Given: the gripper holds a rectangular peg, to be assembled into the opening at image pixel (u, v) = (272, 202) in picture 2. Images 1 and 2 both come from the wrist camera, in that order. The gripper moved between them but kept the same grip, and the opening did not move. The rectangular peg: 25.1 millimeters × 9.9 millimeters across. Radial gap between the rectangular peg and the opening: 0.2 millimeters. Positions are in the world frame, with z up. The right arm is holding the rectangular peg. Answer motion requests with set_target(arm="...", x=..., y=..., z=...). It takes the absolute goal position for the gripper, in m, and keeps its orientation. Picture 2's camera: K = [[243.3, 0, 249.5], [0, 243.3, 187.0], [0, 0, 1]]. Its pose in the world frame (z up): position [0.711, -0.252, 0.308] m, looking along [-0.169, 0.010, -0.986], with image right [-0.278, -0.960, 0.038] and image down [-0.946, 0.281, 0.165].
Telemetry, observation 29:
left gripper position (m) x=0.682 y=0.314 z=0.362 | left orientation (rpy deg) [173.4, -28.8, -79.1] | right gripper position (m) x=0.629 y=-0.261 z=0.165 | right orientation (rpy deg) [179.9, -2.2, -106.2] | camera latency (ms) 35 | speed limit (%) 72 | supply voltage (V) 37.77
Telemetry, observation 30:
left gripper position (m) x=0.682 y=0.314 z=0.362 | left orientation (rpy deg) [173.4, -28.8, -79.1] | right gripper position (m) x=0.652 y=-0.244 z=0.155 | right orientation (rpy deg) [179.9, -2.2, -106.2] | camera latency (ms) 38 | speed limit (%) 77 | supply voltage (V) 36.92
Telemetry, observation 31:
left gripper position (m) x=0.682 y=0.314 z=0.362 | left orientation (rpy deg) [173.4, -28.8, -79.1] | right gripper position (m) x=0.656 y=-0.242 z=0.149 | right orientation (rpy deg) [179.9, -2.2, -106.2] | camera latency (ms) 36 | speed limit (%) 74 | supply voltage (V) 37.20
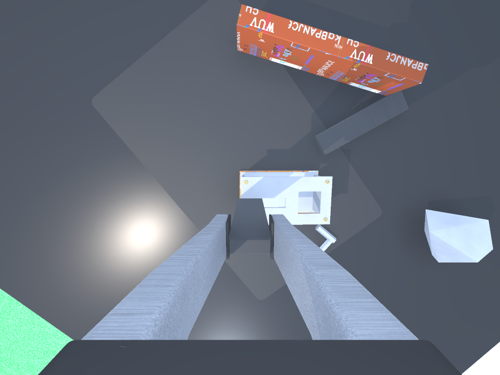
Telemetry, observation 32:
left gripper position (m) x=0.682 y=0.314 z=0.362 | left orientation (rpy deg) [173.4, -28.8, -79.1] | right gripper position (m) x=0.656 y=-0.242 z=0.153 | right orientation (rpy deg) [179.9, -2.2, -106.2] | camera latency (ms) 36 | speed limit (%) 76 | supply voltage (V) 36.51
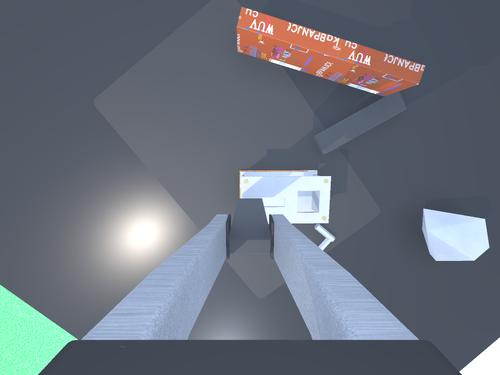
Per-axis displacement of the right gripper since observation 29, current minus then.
x=0.027 y=0.019 z=-0.012
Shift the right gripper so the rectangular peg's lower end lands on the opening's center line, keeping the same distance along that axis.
set_target(arm="right", x=0.648, y=-0.266, z=0.153)
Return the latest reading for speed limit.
76%
